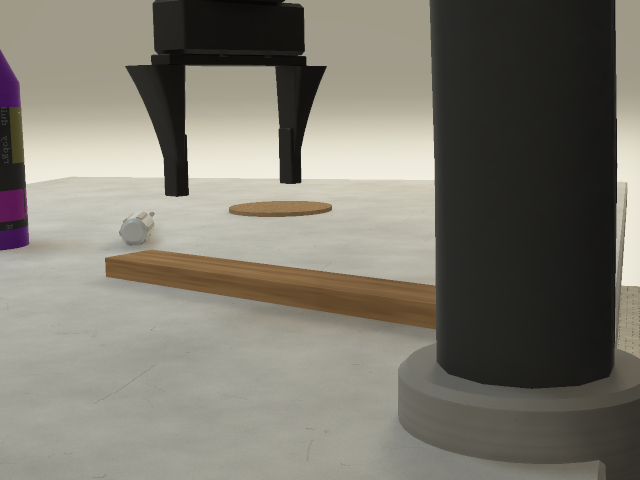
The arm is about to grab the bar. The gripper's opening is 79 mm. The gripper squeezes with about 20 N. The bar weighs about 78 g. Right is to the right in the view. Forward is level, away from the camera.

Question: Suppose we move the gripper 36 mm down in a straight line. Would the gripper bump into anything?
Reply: No.
